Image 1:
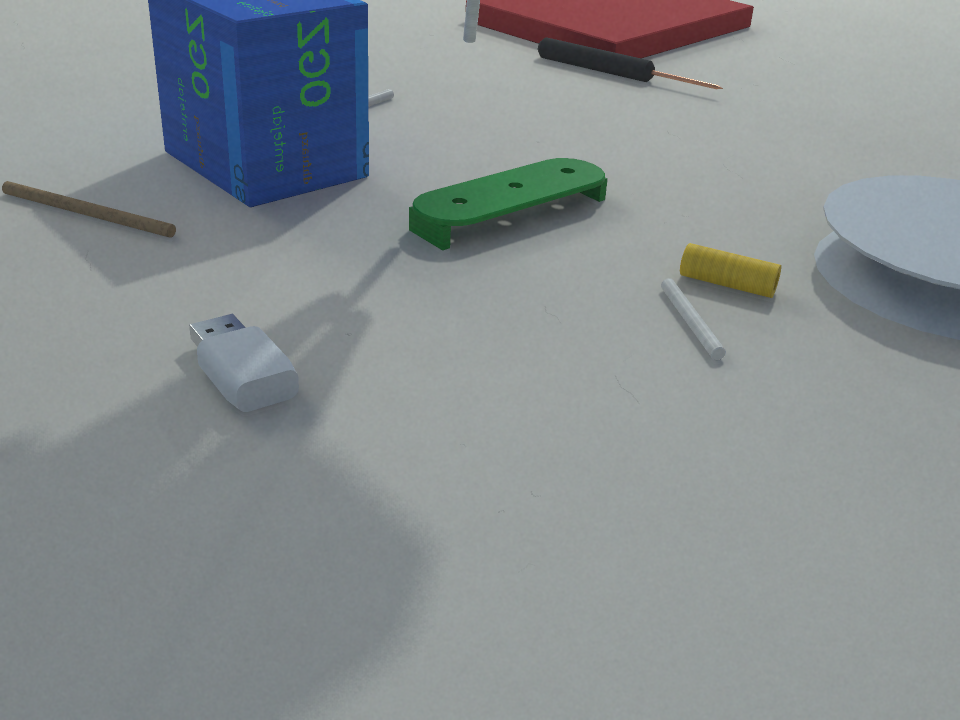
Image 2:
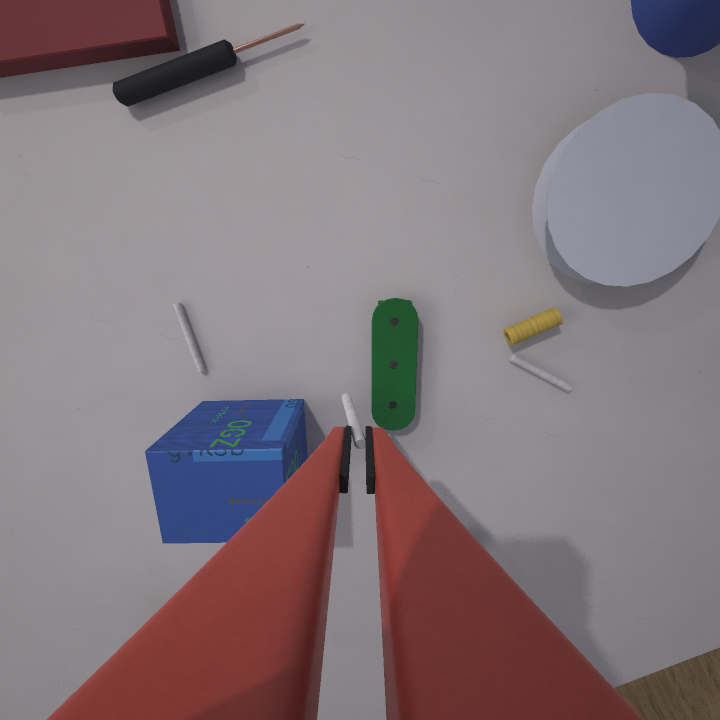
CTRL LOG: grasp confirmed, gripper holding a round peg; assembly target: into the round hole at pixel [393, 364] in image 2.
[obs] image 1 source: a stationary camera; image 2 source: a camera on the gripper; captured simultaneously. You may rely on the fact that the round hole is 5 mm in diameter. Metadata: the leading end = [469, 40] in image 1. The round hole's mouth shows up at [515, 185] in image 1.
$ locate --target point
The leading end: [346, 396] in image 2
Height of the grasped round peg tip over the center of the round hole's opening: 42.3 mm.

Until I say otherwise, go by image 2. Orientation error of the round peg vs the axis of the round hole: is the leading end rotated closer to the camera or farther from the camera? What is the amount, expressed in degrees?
4 degrees closer
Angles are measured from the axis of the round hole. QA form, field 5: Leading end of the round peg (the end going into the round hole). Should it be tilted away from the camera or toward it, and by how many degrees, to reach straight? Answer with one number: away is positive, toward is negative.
4°
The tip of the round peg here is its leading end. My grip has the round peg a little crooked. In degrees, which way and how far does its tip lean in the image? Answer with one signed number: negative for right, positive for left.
9°
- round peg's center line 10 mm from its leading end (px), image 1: [472, 11]
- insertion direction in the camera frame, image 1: [-0.05, 0.85, 0.52]
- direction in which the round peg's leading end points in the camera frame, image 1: [-0.11, 0.75, 0.65]
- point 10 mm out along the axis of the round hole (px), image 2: [395, 370]
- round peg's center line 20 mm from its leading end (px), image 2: [352, 417]
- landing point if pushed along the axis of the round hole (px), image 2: [349, 369]
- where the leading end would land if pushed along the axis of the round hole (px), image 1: [464, 163]
